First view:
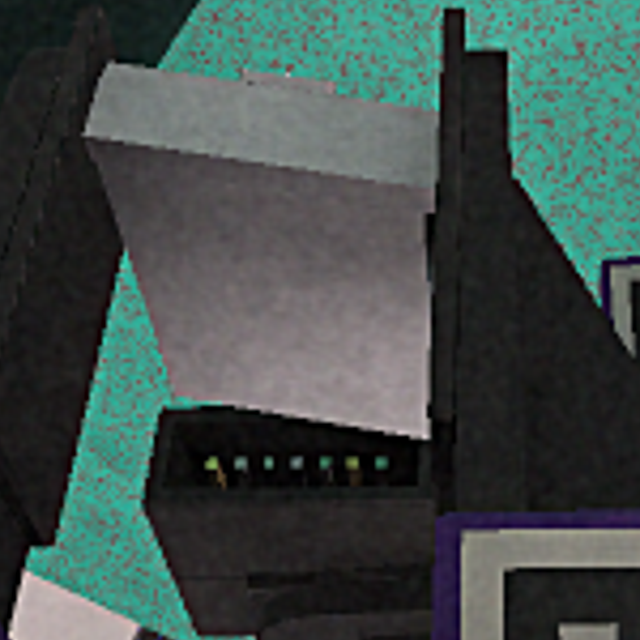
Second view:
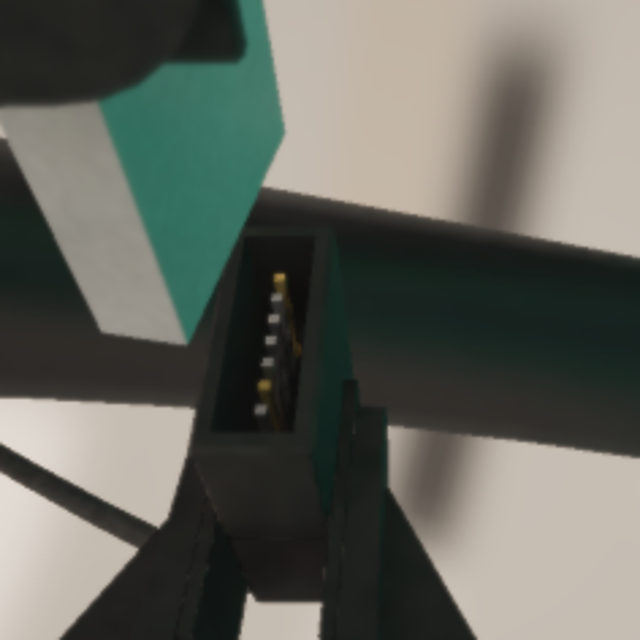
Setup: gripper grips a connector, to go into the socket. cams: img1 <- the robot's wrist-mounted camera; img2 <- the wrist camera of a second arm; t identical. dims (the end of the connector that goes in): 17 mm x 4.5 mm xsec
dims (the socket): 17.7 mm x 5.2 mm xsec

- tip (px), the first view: (315, 389)
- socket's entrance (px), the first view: (294, 453)
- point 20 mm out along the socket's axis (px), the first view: (259, 293)
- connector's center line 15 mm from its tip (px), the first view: (289, 251)
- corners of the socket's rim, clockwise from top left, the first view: (174, 420), (421, 418), (418, 486), (162, 488)
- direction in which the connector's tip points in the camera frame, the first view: [-0.03, 0.69, 0.73]
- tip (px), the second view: (203, 227)
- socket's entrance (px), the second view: (267, 325)
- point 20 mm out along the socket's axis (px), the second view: (200, 51)
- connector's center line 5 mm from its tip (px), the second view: (181, 151)
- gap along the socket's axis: 11.2 mm
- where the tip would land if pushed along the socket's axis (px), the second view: (241, 355)
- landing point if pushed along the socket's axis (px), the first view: (330, 471)
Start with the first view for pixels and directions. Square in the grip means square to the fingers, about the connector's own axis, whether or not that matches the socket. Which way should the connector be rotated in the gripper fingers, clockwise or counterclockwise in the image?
Counterclockwise
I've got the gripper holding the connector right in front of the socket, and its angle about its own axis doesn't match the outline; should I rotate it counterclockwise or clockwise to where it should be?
Rotate it 11.0° counterclockwise.
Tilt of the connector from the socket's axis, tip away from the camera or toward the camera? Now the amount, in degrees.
0.0 degrees
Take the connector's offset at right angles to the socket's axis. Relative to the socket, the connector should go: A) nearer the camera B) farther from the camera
B
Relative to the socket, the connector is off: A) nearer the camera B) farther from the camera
A
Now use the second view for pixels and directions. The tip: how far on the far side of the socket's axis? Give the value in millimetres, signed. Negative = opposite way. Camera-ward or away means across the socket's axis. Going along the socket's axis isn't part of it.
-2.1
